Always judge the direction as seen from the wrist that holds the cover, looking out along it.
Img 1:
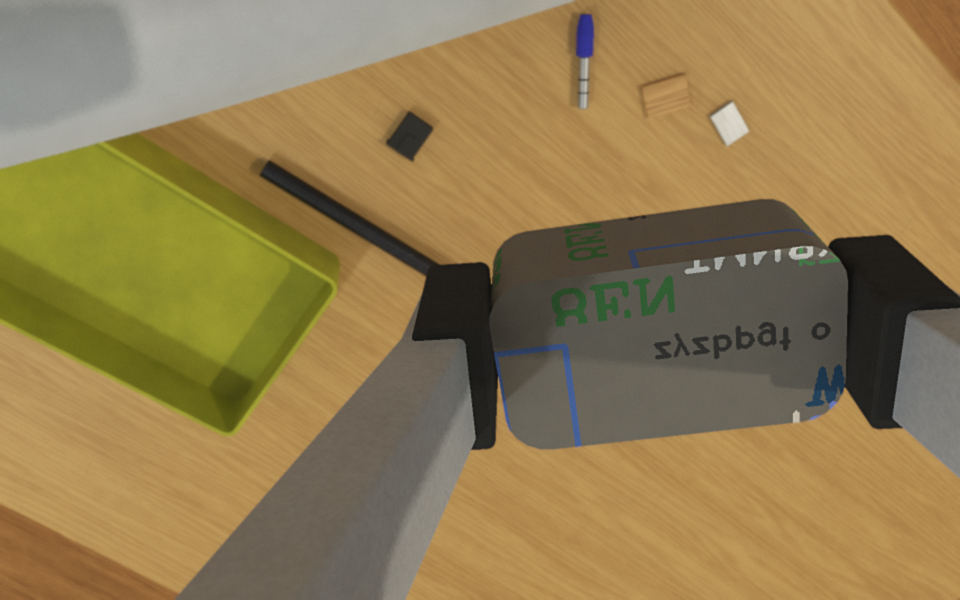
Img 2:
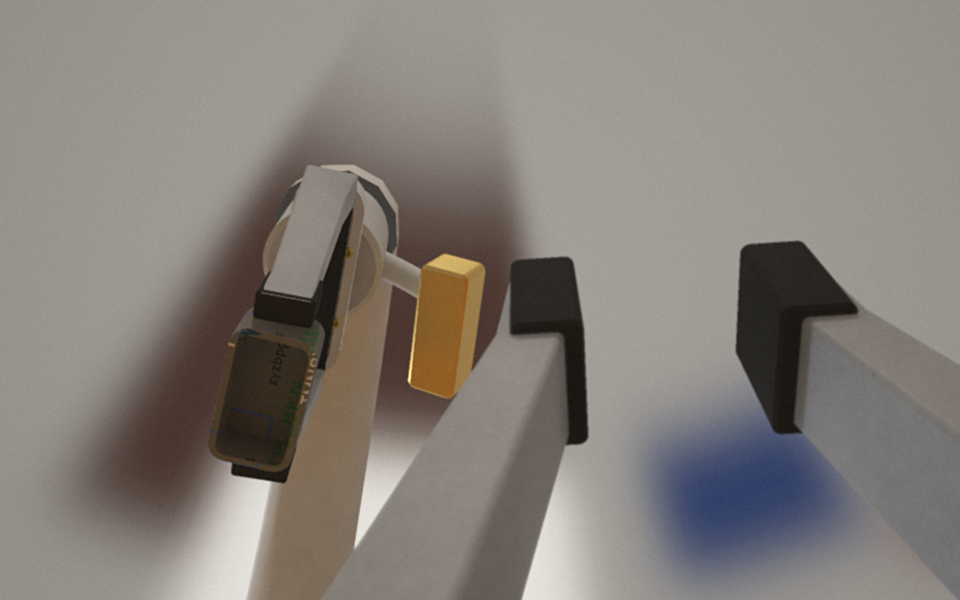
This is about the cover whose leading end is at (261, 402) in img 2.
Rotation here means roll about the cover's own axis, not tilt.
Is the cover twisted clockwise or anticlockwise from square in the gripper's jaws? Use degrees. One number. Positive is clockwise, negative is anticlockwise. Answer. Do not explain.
-4

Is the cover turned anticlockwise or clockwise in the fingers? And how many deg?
Anticlockwise, 4°
